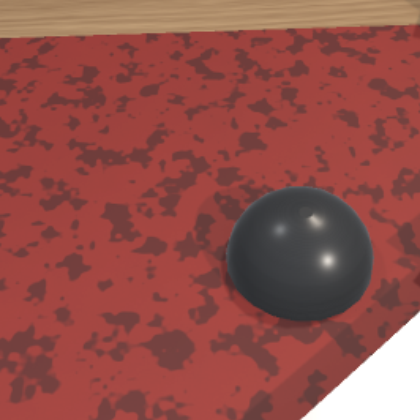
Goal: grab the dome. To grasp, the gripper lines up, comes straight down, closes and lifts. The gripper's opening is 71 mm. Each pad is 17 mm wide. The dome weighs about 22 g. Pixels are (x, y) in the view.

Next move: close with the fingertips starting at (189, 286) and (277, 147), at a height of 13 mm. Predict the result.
It slips out as the fingers close.
